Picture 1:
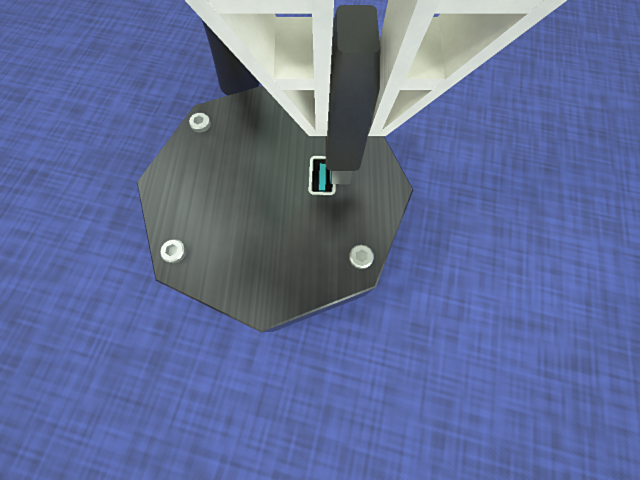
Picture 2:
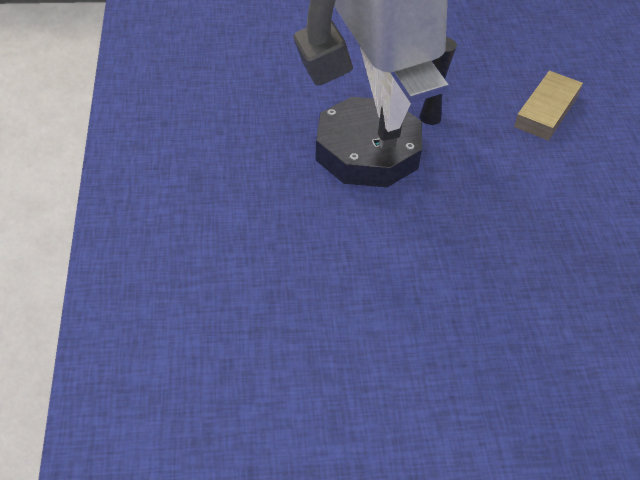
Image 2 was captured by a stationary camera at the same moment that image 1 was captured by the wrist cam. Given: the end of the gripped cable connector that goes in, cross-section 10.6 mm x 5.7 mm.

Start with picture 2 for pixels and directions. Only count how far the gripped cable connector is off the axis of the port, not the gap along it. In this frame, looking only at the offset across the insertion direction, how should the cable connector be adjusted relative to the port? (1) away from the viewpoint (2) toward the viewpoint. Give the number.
1

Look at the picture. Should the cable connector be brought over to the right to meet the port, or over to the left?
left

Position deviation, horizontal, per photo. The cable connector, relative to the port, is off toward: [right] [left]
Right
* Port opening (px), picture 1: (322, 175)
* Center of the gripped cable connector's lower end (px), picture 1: (339, 168)
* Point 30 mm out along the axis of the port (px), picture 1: (324, 84)
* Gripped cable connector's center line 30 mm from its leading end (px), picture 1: (351, 74)
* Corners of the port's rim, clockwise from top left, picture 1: (312, 158), (333, 158), (332, 192), (311, 192)
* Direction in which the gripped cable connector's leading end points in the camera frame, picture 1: [0.00, 0.32, 0.95]
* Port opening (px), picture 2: (381, 141)
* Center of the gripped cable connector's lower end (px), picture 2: (387, 145)
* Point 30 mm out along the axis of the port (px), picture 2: (386, 107)
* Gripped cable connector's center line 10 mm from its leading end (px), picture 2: (389, 134)
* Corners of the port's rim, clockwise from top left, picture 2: (372, 140), (387, 137), (390, 143), (375, 146)
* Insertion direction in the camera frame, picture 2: [-0.04, 0.67, 0.74]
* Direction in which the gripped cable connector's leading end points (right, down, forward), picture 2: [-0.05, 0.67, 0.74]
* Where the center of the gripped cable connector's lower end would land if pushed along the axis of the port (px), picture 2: (387, 145)
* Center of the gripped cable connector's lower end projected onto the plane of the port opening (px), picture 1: (339, 168)

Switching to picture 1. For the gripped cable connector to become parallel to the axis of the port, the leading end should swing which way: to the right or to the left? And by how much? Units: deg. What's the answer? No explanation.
0 degrees
